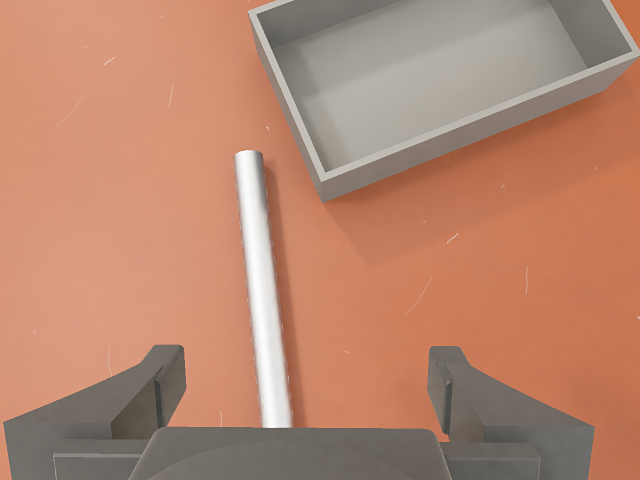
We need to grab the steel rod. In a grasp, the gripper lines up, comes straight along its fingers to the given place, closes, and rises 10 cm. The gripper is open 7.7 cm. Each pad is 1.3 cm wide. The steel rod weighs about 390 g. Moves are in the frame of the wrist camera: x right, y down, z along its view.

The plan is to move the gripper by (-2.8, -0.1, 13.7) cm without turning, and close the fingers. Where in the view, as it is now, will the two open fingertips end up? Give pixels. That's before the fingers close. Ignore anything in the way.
(199, 308) and (331, 309)

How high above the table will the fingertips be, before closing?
0.7 cm

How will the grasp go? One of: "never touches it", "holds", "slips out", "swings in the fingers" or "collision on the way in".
holds
